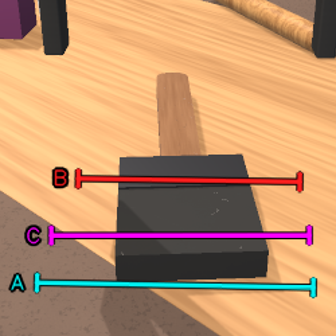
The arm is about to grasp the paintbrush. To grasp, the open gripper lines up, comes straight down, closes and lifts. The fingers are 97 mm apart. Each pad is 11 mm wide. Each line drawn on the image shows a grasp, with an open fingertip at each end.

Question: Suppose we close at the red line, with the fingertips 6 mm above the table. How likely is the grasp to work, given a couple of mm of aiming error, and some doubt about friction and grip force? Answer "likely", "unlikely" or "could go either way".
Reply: likely
